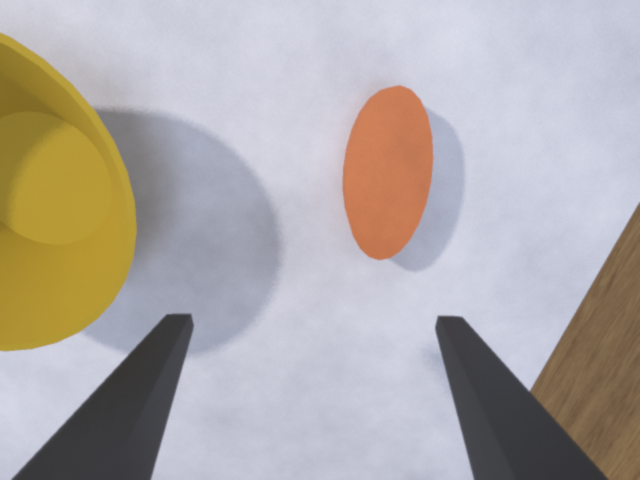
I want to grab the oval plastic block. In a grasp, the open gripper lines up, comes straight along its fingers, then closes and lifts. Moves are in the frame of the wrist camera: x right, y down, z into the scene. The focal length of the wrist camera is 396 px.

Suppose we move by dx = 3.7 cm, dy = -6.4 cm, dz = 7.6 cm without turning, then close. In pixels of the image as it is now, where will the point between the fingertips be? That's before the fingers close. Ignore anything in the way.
[386, 168]

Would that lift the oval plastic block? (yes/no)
yes

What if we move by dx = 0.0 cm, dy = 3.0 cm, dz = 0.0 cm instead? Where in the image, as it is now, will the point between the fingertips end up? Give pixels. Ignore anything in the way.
[314, 409]

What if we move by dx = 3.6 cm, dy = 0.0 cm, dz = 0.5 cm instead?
[419, 317]
